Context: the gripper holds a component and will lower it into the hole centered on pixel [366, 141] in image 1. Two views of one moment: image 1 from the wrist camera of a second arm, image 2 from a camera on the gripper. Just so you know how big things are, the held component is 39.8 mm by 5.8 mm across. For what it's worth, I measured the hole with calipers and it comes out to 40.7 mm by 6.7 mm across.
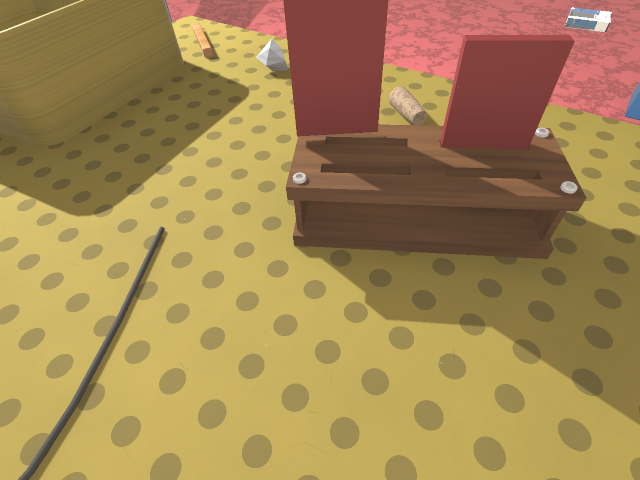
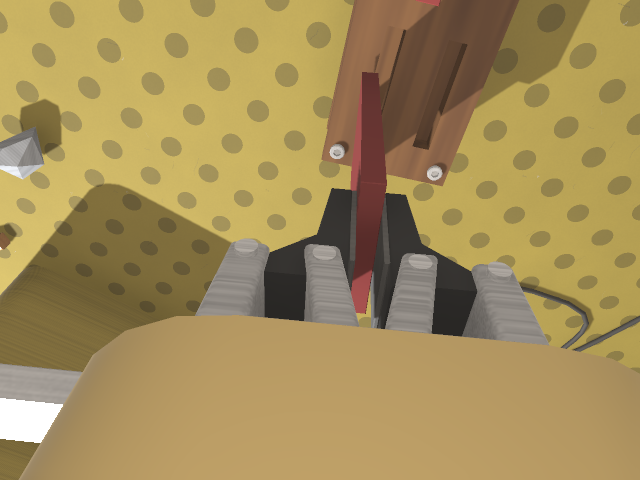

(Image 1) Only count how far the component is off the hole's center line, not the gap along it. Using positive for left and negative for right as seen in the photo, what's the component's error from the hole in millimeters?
+15 mm
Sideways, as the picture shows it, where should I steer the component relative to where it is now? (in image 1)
Further right
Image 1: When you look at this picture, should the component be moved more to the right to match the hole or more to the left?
right
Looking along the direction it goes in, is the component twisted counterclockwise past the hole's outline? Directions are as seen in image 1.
Yes.
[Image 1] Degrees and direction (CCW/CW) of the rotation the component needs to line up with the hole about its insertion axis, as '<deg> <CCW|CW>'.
8 CW
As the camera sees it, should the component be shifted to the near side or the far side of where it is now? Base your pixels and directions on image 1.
the near side
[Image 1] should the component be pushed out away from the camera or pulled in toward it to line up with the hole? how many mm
pulled in toward the camera, 3 mm
